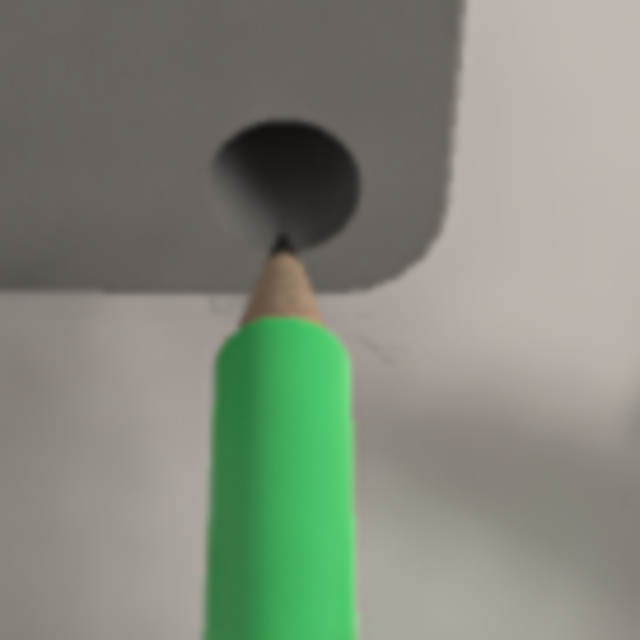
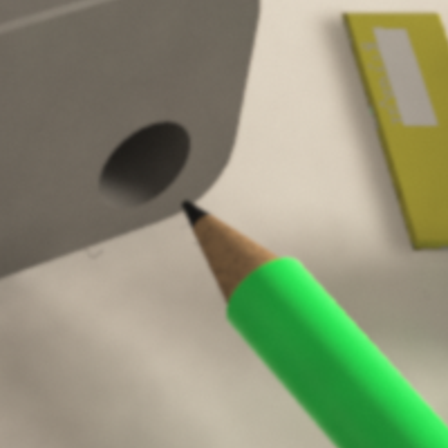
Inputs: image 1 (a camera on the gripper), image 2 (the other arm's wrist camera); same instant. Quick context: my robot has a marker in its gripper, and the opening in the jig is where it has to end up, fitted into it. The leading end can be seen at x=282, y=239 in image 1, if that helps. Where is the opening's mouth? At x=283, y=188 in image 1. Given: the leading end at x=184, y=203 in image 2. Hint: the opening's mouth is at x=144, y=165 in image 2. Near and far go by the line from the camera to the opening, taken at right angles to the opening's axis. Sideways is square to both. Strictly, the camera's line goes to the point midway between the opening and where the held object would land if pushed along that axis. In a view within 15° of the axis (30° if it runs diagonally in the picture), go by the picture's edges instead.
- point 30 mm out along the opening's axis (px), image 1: x=282, y=408
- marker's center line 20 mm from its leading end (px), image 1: x=281, y=391
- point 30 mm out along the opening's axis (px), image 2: x=278, y=316
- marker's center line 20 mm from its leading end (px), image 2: x=275, y=306
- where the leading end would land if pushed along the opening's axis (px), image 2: x=145, y=159
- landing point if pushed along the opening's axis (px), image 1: x=283, y=176
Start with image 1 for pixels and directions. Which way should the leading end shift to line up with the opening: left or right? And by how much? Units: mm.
0.1 mm right
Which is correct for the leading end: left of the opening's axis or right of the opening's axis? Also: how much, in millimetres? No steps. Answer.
0.1 mm left
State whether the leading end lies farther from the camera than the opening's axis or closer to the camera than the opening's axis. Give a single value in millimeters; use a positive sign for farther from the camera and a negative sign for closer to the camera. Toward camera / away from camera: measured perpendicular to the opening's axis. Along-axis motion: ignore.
-1.2
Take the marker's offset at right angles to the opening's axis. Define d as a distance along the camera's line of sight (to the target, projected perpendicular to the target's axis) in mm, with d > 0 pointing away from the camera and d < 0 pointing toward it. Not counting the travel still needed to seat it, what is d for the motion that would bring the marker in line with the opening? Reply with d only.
1.2
